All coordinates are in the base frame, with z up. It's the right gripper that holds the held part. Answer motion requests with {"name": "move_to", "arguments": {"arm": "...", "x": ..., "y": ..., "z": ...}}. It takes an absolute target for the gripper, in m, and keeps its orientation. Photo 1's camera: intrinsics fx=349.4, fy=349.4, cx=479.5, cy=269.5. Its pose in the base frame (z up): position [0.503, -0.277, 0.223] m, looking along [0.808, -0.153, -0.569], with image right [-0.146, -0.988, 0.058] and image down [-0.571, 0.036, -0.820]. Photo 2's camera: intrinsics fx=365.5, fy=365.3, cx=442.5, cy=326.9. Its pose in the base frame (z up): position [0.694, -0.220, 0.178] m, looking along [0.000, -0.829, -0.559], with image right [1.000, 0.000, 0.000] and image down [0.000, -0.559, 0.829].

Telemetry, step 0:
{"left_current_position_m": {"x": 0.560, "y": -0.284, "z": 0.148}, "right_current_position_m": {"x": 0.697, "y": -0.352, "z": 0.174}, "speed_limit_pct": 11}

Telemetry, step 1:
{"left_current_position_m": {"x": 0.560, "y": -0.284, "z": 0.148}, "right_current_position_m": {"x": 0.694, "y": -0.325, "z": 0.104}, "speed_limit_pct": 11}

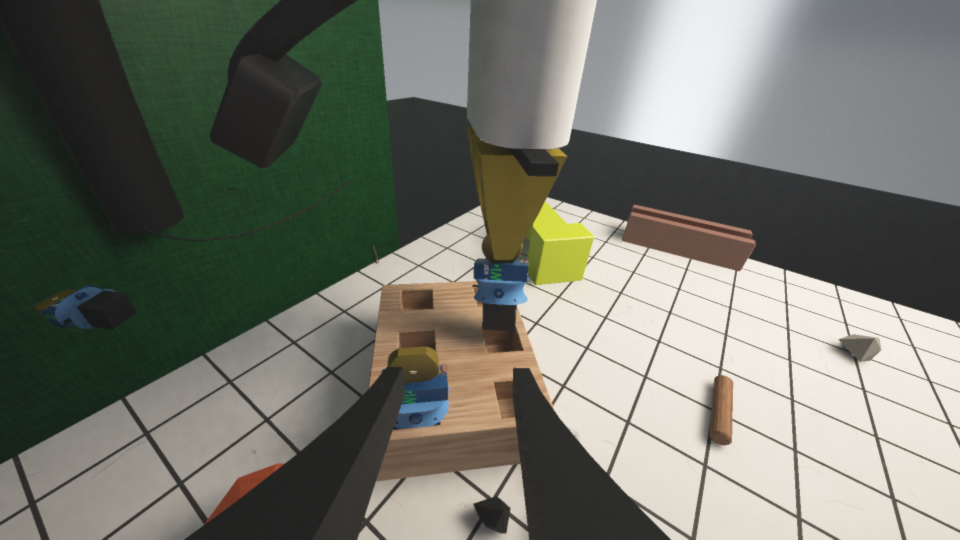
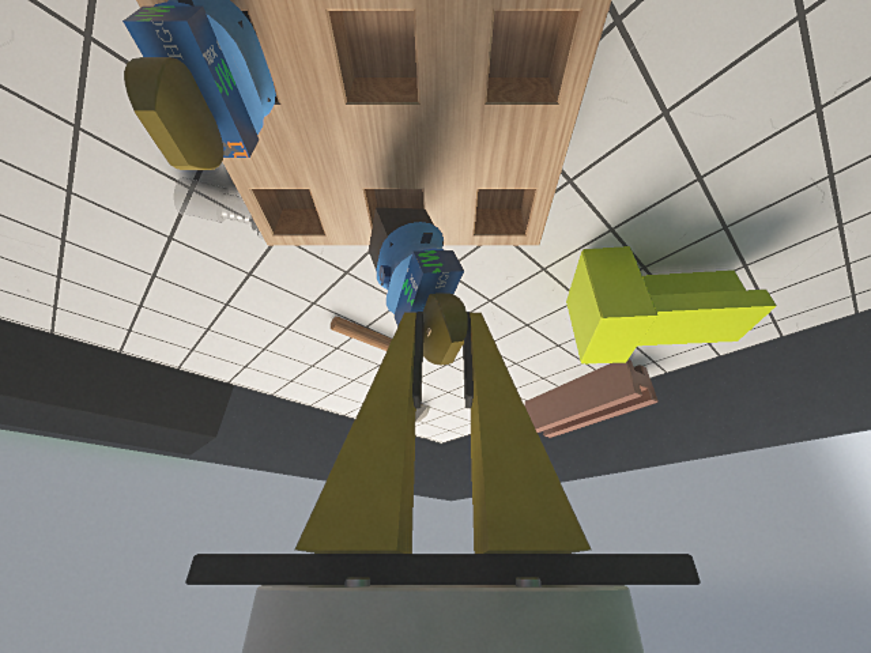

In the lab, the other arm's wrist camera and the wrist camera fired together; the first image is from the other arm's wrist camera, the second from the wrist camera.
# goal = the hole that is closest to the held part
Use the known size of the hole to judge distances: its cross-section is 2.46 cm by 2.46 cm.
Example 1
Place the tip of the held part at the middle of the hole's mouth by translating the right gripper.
{"name": "move_to", "arguments": {"arm": "right", "x": 0.693, "y": -0.327, "z": 0.091}}
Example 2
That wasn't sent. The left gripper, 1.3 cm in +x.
{"name": "move_to", "arguments": {"arm": "left", "x": 0.573, "y": -0.284, "z": 0.148}}
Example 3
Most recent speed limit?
11%
